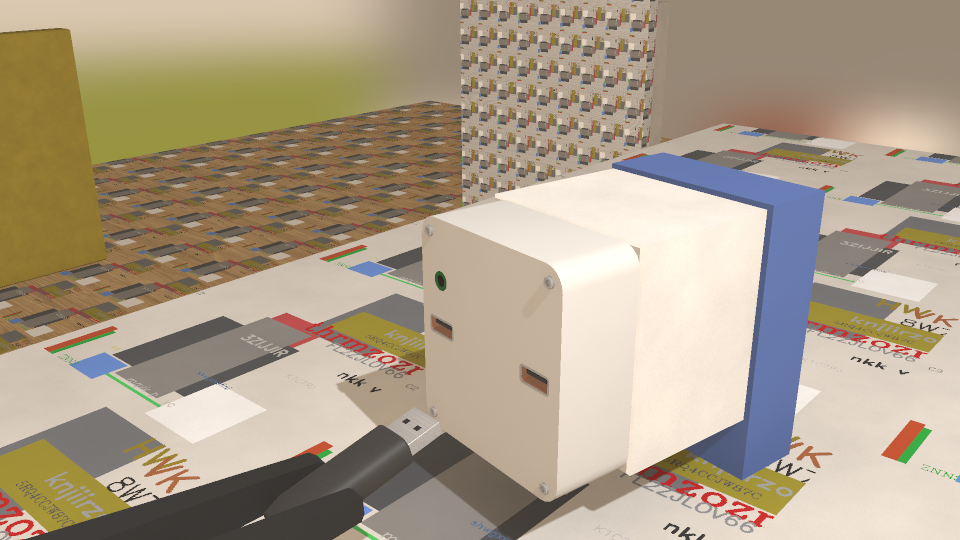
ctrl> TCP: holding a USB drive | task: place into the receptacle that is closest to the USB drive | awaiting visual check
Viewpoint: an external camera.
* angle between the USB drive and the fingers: 13 degrees
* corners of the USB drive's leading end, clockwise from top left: (414, 406), (439, 421), (443, 433), (417, 417)
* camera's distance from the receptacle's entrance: 28.5 cm
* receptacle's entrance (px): (534, 379)
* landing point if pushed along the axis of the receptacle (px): (534, 379)
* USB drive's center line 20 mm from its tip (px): (374, 459)
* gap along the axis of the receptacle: 0.041 m
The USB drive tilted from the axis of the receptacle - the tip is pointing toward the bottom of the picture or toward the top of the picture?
up
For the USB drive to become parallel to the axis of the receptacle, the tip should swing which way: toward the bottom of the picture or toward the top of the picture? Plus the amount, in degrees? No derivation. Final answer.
down, 14 degrees
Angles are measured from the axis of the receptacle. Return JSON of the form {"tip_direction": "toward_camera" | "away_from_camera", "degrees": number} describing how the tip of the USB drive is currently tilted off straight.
{"tip_direction": "toward_camera", "degrees": 6}
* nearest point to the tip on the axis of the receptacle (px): (428, 419)
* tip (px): (428, 419)
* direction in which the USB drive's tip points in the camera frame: [0.73, -0.47, 0.50]
